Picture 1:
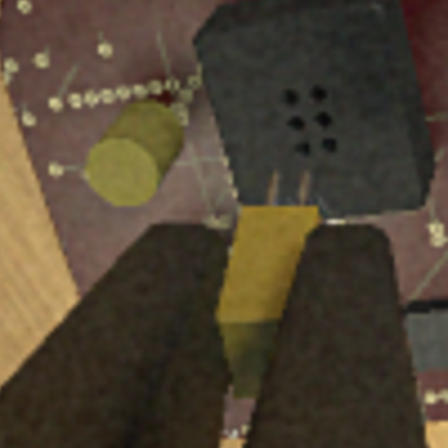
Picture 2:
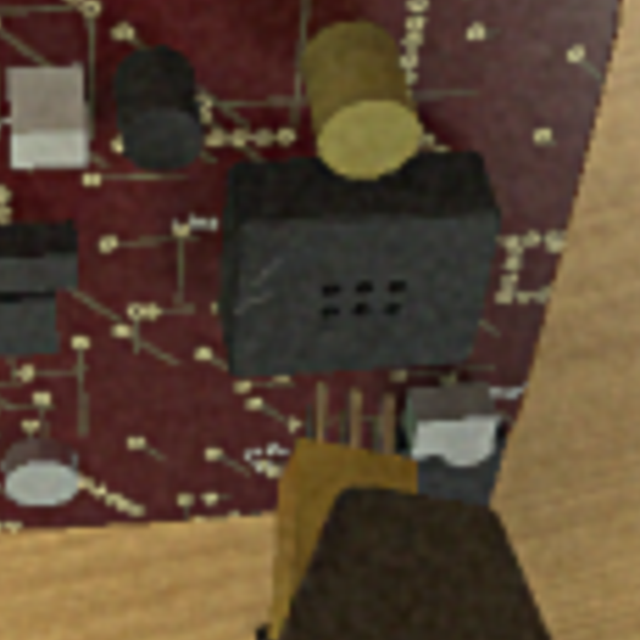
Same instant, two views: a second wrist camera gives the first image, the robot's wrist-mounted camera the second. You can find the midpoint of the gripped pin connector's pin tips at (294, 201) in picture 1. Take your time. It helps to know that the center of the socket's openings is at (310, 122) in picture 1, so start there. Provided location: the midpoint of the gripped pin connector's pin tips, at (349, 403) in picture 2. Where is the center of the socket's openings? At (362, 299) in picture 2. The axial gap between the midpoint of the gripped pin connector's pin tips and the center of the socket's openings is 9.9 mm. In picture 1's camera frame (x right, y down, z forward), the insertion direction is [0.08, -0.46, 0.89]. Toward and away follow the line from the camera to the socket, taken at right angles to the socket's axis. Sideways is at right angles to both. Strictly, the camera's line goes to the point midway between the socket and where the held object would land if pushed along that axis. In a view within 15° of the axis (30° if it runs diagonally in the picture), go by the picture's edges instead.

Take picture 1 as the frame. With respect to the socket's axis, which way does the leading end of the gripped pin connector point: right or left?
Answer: left

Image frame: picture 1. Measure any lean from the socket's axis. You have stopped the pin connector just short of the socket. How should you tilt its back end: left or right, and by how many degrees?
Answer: Left, 9°

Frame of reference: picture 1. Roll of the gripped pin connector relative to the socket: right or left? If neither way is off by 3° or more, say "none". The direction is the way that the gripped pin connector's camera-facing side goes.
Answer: right

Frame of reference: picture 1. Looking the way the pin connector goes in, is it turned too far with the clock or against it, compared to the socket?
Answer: With it

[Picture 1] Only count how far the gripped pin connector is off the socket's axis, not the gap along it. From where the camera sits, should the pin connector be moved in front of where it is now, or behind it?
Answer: in front

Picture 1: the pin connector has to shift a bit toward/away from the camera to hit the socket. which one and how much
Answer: toward, 2.1 mm

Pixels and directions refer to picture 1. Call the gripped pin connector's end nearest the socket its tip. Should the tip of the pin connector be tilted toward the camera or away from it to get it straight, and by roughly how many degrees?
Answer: Away from the camera, 7°
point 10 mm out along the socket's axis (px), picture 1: (285, 172)
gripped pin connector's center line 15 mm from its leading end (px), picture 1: (271, 324)
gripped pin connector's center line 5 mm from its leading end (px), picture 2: (347, 459)
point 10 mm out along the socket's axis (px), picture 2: (385, 400)
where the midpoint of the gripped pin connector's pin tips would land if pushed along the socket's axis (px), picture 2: (327, 303)
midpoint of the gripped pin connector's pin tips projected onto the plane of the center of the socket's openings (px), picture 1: (318, 149)

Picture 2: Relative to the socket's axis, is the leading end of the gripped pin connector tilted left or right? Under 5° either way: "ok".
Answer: right

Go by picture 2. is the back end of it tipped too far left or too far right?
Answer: left
